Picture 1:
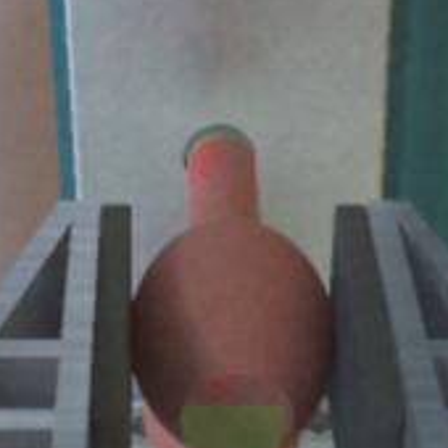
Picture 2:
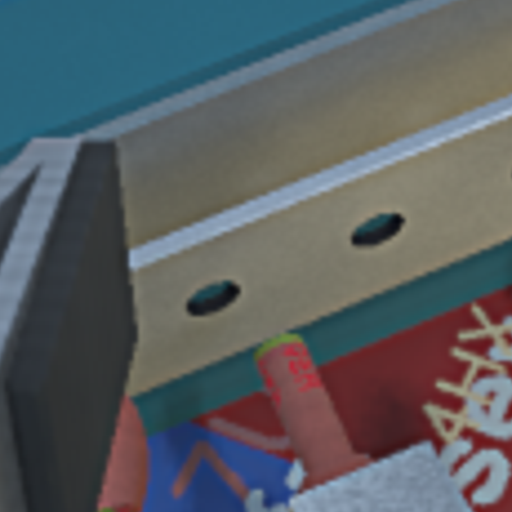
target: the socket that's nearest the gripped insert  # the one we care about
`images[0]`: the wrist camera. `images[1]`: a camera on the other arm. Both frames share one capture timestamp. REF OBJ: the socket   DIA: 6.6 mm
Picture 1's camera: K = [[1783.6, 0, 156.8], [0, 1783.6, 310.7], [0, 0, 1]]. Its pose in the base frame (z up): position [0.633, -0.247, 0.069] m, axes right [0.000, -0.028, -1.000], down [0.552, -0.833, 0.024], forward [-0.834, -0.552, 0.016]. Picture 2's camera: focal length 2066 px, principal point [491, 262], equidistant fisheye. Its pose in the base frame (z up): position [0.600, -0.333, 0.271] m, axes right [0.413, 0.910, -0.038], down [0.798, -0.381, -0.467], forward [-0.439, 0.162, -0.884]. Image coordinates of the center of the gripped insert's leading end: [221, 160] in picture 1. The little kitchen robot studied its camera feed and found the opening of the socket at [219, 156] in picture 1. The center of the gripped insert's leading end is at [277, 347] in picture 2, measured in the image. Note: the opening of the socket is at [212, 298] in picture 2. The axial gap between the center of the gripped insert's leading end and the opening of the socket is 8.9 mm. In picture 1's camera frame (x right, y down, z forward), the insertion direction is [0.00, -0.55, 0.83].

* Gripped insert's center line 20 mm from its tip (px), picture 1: [228, 286]
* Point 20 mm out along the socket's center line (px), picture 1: [226, 273]
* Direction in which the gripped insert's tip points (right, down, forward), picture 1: [0.00, -0.55, 0.83]
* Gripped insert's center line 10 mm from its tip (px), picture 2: [311, 422]
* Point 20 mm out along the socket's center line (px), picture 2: [277, 447]
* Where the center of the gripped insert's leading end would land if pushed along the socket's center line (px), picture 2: [248, 283]
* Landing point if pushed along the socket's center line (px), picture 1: [218, 113]

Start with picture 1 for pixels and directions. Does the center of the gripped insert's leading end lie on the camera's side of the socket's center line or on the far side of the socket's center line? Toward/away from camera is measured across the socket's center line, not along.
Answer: Camera's side

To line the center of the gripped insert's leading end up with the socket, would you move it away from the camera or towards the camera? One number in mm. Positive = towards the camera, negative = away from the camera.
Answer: -4

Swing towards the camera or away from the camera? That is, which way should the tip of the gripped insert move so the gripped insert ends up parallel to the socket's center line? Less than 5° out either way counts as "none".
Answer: none
